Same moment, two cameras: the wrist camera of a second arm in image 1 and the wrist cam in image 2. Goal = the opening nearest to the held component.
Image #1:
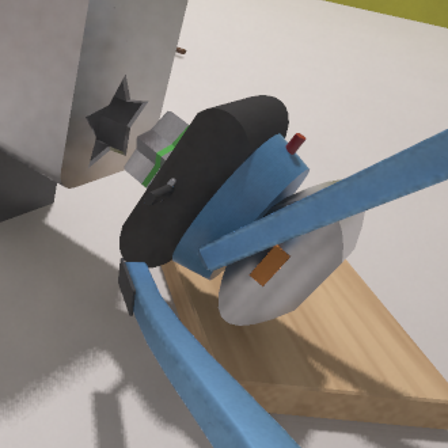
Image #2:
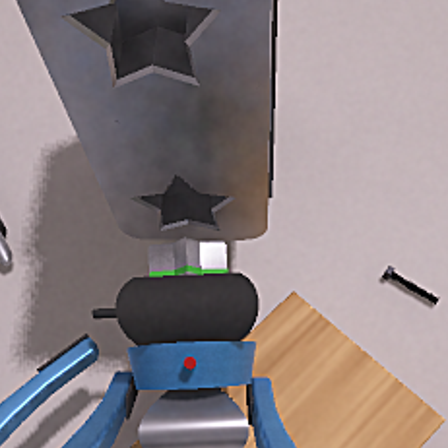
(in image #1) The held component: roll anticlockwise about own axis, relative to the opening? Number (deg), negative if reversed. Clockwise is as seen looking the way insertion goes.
-5
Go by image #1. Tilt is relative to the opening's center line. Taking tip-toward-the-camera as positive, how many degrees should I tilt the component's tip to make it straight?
-11 degrees
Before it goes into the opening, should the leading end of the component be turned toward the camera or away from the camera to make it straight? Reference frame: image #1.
away
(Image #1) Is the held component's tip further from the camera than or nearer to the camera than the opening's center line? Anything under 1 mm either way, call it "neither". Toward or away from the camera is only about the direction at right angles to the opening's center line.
Further
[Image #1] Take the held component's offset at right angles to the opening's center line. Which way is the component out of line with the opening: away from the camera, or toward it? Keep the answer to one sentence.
It is out of line away from the camera.
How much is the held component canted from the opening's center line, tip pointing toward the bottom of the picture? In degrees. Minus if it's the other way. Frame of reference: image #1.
-14
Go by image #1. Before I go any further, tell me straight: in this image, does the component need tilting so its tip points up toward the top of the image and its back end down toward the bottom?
No
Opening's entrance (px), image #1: [115, 124]
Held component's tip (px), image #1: [148, 140]
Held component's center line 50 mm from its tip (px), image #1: [301, 262]
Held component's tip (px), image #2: [187, 245]
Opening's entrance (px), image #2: [184, 207]
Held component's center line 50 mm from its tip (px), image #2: [196, 436]
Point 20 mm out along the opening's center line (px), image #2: [178, 274]
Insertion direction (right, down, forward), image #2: [0.06, -0.93, 0.36]
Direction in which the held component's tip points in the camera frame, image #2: [-0.05, -1.00, 0.07]
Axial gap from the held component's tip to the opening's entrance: 11.1 mm
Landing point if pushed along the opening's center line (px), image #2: [190, 209]
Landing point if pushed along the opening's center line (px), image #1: [117, 126]
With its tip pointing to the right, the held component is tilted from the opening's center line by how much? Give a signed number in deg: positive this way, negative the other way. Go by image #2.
-7
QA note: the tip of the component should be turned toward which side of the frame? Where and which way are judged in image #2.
Right
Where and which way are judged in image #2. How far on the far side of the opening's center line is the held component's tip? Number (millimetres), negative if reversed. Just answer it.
0.8
